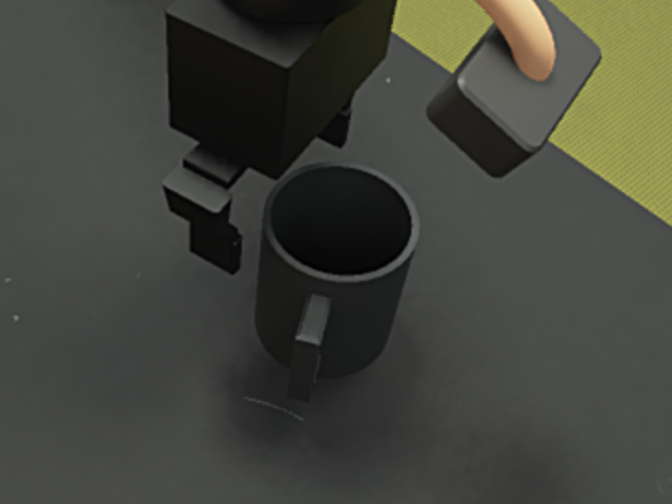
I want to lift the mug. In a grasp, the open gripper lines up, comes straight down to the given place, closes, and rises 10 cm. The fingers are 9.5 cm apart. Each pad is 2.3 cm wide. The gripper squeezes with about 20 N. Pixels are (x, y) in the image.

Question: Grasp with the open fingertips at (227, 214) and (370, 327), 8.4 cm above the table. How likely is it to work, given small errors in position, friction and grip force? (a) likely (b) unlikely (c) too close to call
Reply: c
